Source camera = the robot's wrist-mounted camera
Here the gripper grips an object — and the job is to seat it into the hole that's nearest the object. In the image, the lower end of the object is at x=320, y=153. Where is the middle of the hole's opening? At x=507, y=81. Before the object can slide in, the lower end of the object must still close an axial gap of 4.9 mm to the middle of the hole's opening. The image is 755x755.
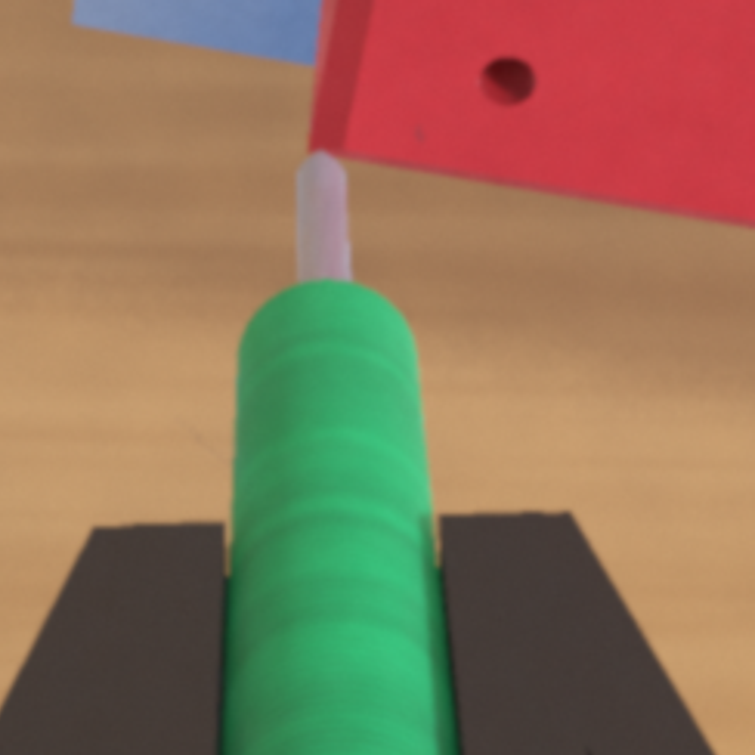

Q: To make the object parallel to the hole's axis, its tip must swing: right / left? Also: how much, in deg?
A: right, 3°
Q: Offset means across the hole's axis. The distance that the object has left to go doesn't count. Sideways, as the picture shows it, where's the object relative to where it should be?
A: Too far left
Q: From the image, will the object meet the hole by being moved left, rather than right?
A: No
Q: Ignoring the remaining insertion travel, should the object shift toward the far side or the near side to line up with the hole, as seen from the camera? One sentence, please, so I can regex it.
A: It should shift toward the near side.
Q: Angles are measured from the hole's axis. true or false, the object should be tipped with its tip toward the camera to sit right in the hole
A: true
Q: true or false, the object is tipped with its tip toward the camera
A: false
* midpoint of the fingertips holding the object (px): x=335, y=619
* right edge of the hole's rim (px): x=536, y=82
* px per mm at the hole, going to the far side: 19.5
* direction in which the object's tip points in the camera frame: [-0.02, -0.48, 0.88]
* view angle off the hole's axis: 33°
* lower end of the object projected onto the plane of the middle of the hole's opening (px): x=326, y=90
